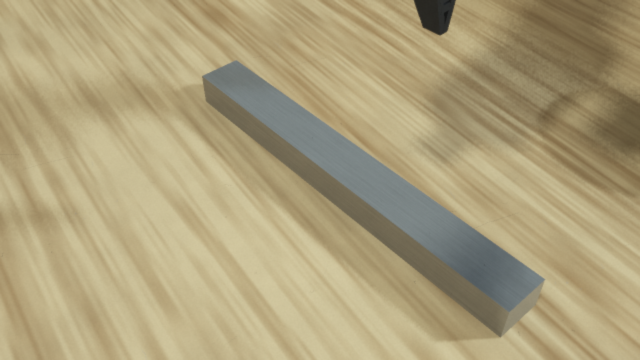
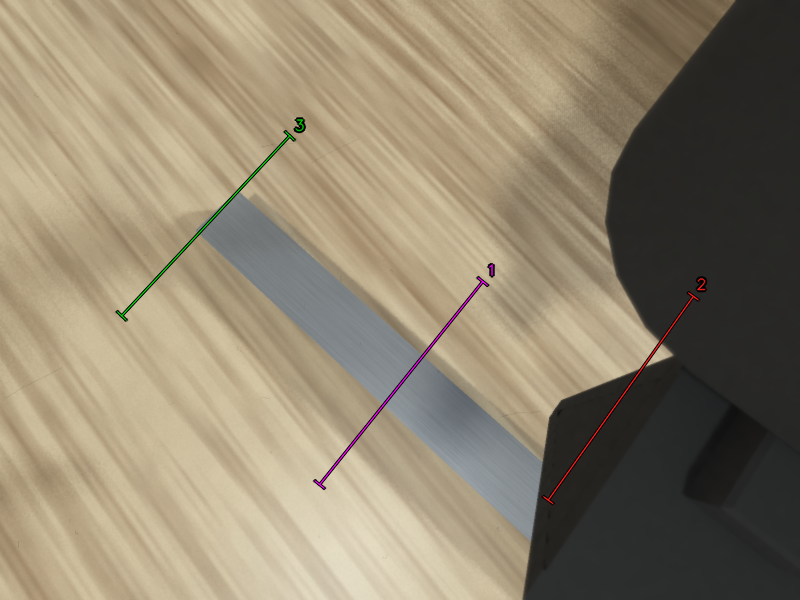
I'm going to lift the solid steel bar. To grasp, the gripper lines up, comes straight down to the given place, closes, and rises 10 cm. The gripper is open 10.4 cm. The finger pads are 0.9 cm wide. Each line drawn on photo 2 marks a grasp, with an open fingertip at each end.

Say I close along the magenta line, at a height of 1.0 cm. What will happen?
It's held firmly, and lifts cleanly.
